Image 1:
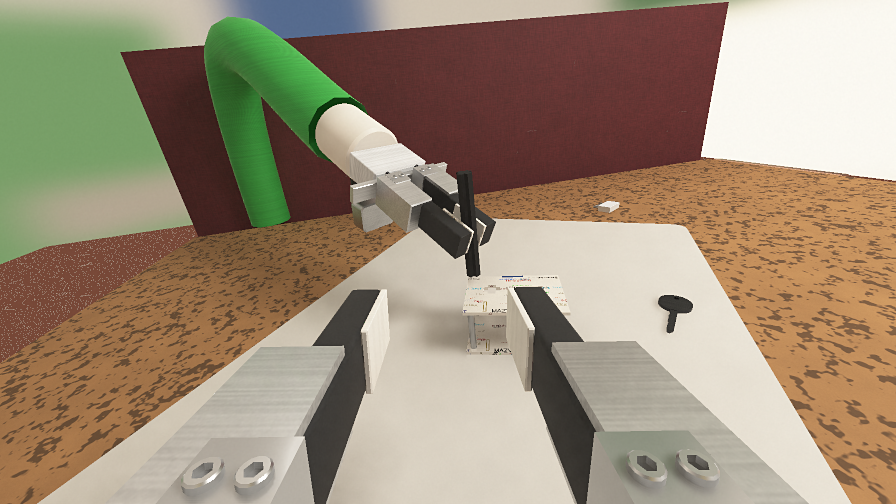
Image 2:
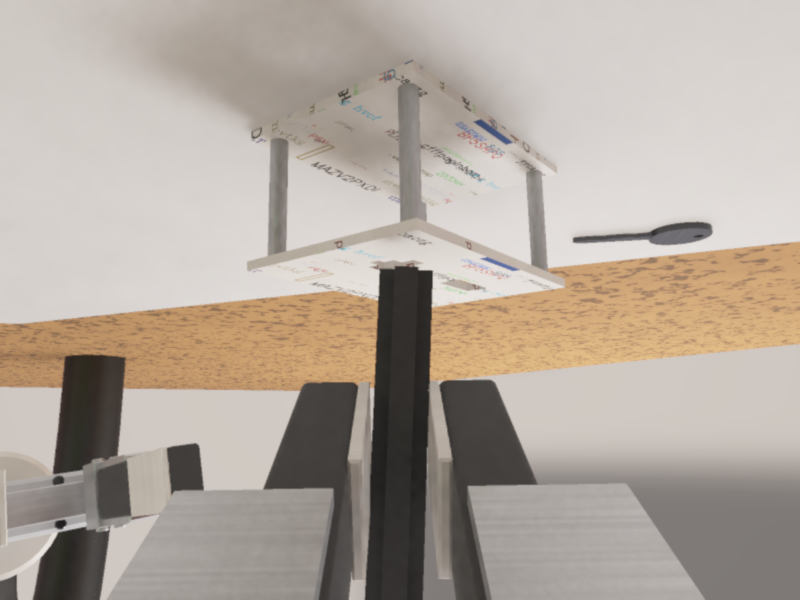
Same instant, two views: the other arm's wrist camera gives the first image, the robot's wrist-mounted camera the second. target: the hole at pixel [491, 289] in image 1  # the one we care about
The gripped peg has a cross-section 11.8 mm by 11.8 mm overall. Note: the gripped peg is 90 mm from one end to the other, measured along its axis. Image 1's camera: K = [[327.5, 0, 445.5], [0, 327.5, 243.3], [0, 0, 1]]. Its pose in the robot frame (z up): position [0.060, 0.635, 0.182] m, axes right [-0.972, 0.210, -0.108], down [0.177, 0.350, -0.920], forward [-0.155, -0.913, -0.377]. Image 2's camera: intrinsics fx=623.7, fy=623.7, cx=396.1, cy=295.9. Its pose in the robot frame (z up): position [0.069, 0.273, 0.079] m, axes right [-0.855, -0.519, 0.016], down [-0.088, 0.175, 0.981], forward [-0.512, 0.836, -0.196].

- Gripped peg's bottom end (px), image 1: [473, 273]
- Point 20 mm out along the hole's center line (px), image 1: [490, 267]
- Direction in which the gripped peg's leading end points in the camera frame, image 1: [0.12, 0.89, 0.44]
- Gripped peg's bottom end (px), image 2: [406, 271]
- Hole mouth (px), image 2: [396, 265]
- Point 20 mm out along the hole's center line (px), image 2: [397, 342]
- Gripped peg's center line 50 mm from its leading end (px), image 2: [397, 504]
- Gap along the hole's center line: 6.9 mm
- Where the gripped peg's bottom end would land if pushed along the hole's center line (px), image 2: [405, 241]
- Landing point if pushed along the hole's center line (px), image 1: [474, 280]
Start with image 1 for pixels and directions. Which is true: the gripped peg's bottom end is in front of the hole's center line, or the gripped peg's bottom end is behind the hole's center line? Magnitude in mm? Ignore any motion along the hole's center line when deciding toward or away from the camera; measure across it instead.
Behind, 16.3 mm
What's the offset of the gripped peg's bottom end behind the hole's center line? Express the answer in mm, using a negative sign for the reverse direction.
+16.3
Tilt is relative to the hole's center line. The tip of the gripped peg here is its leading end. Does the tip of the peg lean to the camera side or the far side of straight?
It leans to the far side, by 4°.
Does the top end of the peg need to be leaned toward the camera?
No
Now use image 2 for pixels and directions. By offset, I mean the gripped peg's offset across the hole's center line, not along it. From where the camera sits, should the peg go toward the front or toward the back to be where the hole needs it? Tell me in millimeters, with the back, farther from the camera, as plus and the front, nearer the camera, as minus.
+21.7 mm
